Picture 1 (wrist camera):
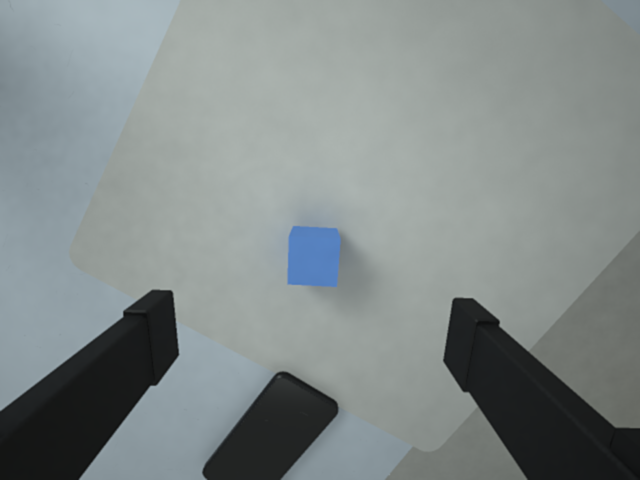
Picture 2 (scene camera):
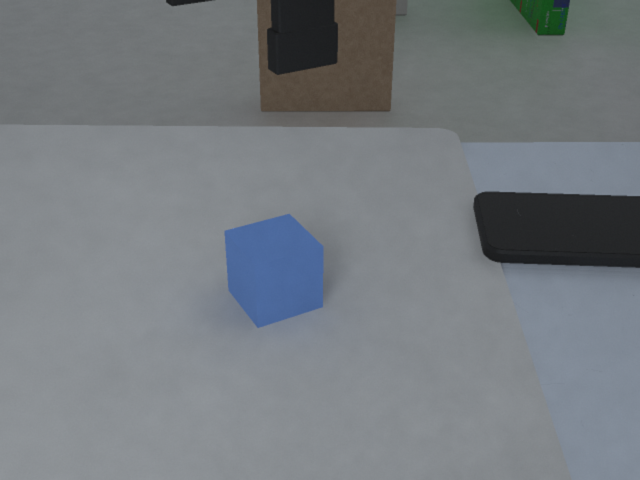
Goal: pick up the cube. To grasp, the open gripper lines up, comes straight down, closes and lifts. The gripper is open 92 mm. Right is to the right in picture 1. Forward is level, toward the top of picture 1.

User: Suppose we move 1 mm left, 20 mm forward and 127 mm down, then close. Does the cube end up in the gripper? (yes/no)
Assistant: no
